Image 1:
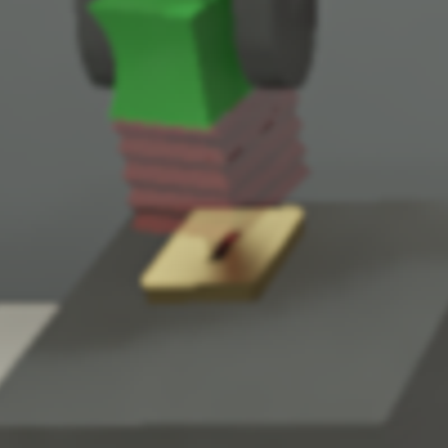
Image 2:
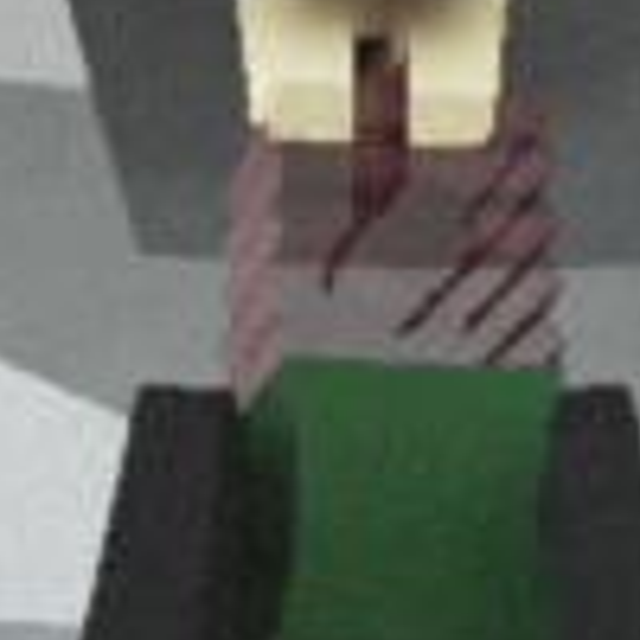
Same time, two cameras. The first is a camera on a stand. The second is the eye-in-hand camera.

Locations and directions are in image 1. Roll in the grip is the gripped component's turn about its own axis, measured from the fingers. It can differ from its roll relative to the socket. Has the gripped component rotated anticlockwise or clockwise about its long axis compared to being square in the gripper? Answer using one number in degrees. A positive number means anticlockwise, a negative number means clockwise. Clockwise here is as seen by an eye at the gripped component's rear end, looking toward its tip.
-12

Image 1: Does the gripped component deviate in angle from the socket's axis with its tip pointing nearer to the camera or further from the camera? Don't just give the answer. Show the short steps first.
Tip at (229, 238)
30 mm back along its center line: (192, 21)
If it were straight, that would be at (189, 16)
The difference has a component of 4.4 px nearer to the camera
At about 2.79 px/mm, that's 4.4 / 2.79 = 1.6 mm
Its rear end leans asin(1.6 / 30) = 3° that way, so its tip points further from the camera
So: further

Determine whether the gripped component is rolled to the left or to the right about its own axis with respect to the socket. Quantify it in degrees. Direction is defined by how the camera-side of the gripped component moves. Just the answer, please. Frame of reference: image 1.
12 degrees left

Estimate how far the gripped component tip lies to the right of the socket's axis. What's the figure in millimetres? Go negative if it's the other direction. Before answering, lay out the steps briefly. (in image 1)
Tip at (229, 238), socket at (224, 245)
Gap along the axis ≈ 0.6 mm
Pushed straight in, it lands at (229, 242)
Its miss has a component of 6.4 px to the right
Scale that way ≈ 8.15 px/mm
Offset = 6.4 / 8.15 = 0.8 mm
So: +0.8
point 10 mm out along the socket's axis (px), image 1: (210, 173)
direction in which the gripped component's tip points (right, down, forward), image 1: [0.04, 0.88, 0.47]
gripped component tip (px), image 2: (379, 72)
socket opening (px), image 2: (371, 69)
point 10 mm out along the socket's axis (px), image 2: (366, 219)
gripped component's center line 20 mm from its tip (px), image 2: (379, 389)
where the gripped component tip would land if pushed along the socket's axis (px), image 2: (380, 63)
